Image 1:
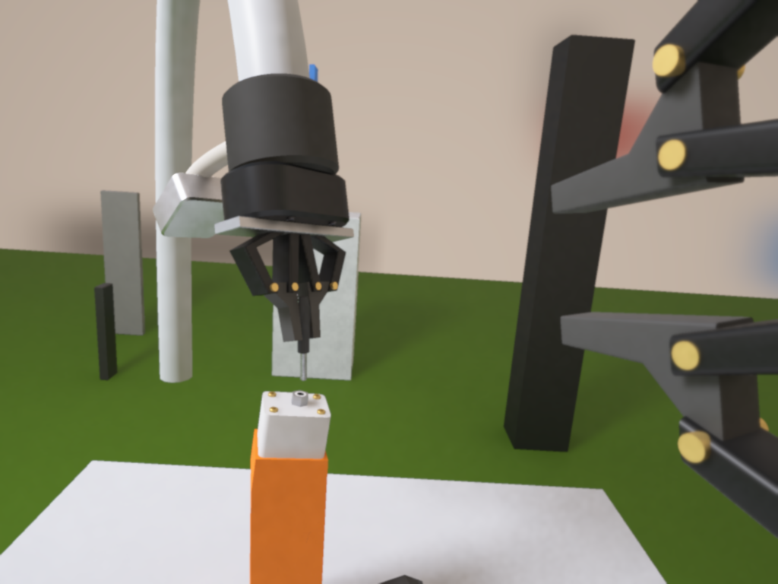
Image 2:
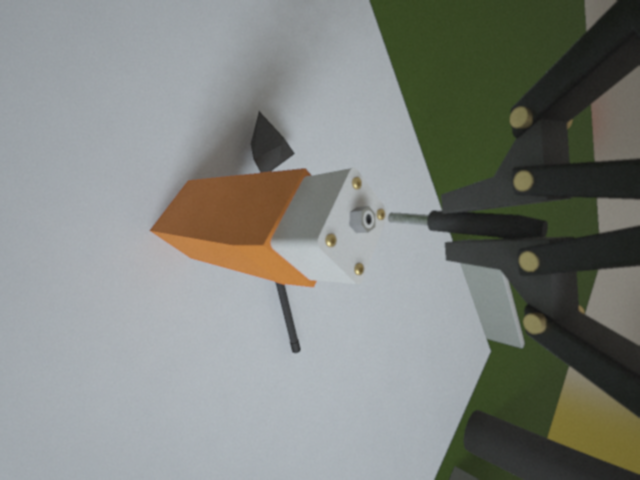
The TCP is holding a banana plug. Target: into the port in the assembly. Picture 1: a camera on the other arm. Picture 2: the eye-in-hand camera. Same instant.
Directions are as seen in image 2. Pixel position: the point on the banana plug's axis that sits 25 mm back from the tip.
(451, 222)
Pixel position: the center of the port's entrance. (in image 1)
(300, 394)
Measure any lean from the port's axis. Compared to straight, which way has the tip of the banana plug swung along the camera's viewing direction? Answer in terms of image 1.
Away from the camera
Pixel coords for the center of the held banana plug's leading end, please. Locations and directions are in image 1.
(303, 379)
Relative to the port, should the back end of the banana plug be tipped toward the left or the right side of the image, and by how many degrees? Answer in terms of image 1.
Toward the right side, 8 degrees
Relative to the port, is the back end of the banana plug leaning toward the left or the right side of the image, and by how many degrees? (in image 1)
Toward the left side, 8 degrees
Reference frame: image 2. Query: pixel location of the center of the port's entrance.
(368, 219)
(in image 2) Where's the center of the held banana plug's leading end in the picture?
(389, 217)
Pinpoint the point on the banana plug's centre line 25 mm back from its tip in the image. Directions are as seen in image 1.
(303, 340)
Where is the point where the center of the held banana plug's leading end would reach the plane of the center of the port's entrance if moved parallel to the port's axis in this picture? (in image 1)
(301, 394)
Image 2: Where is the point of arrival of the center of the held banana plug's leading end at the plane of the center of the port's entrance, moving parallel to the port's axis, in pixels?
(369, 218)
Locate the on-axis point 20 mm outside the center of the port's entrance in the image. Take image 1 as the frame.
(305, 363)
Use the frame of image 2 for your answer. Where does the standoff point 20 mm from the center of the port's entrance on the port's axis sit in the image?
(414, 216)
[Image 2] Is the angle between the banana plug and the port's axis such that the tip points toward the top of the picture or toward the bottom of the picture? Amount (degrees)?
6° up
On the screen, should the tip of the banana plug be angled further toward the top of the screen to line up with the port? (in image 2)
No
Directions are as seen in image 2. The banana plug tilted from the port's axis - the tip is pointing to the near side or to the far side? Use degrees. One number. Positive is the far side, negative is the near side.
5
